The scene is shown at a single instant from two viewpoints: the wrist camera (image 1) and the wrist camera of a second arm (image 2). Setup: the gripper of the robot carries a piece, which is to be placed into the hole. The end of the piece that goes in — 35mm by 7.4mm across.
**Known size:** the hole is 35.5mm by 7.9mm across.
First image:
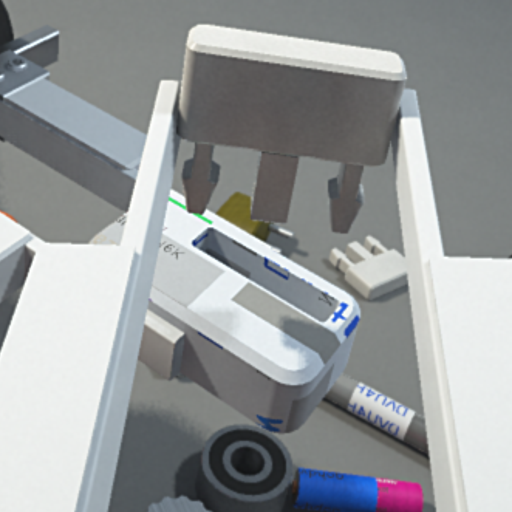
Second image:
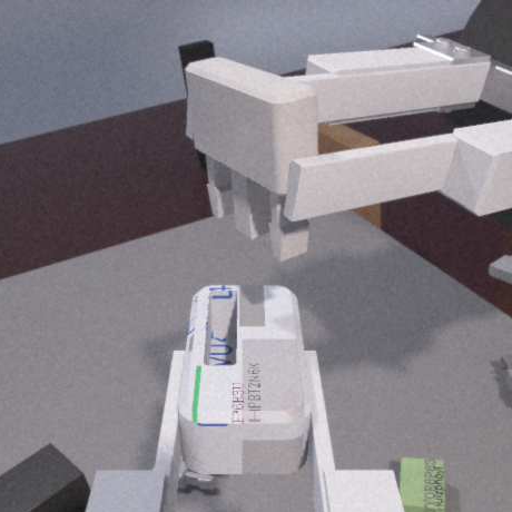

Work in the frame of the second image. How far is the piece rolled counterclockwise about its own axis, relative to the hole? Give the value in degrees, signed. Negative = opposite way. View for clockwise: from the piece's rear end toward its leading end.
31
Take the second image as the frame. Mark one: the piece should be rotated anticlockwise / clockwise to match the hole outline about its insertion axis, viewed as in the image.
clockwise
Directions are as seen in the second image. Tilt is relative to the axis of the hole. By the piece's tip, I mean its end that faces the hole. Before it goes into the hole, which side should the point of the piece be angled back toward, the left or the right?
It should be angled back toward the left.
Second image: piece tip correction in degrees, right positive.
-5
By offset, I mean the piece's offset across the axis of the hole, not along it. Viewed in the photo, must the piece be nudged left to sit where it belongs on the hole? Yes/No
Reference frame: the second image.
Yes
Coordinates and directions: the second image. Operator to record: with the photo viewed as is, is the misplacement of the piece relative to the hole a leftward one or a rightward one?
Rightward
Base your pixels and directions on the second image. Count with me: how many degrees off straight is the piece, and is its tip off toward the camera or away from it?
2 degrees, away from the camera.
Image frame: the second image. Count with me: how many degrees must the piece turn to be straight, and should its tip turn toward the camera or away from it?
2 degrees, toward the camera.
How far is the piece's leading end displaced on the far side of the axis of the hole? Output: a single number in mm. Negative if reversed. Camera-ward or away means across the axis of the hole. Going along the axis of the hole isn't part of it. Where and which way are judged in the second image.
2.5
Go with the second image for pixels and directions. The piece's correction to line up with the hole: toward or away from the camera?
Toward
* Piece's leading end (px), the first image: (268,212)
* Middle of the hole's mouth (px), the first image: (264,272)
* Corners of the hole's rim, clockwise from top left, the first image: (188,243), (209,225), (342,302), (324,324)
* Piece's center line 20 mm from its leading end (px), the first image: (284,124)
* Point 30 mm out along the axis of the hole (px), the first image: (285,165)
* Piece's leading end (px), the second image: (256,231)
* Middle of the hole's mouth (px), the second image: (222,324)
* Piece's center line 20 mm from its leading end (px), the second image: (250,149)
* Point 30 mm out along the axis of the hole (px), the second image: (219,215)
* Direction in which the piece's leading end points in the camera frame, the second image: [0.08, 0.80, 0.59]
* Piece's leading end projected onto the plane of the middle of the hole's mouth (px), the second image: (255,319)
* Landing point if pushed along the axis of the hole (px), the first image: (251,301)
